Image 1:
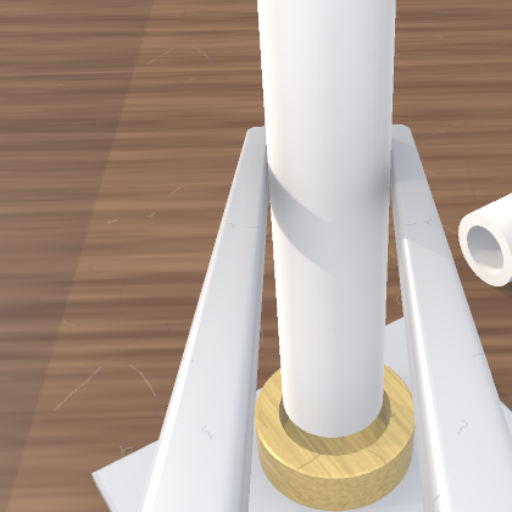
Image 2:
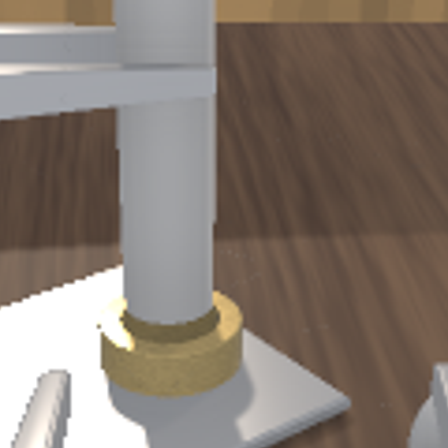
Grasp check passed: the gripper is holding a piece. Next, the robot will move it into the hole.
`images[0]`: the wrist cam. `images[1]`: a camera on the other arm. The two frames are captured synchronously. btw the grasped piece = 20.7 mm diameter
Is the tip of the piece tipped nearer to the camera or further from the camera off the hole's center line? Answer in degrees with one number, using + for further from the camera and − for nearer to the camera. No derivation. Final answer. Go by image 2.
0
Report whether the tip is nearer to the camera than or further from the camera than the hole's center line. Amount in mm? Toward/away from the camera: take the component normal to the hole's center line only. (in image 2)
0.4 mm further
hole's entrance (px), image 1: [334, 409]
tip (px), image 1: [332, 396]
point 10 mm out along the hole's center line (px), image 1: [334, 376]
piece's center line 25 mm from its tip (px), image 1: [331, 309]
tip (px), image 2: [168, 301]
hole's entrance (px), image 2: [169, 317]
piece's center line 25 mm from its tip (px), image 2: [167, 203]
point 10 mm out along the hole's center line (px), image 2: [169, 279]
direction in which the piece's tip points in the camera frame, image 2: [-0.02, 0.81, 0.59]
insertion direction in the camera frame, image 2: [-0.02, 0.81, 0.59]
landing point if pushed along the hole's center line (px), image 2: [169, 316]
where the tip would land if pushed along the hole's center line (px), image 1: [333, 409]
